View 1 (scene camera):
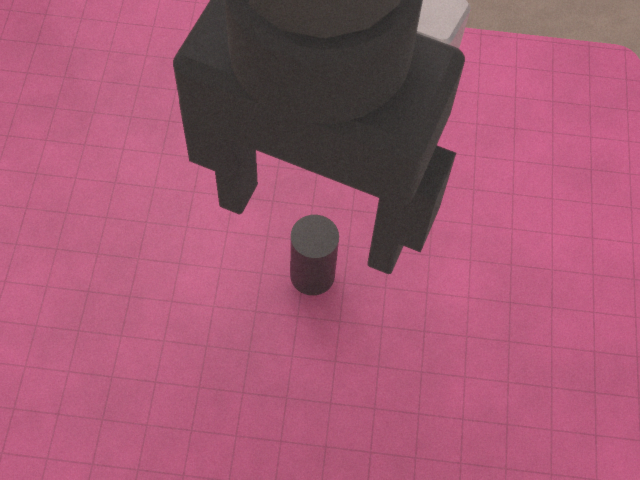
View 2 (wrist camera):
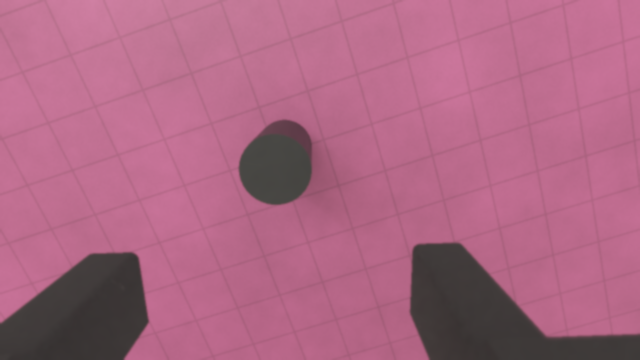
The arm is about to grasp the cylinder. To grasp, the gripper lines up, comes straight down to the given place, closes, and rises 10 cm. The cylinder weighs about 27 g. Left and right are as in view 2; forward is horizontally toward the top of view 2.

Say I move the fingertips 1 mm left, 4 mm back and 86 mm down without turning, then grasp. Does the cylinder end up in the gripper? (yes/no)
no

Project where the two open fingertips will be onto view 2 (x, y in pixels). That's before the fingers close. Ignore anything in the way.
(222, 200) and (362, 196)

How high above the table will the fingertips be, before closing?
16 mm
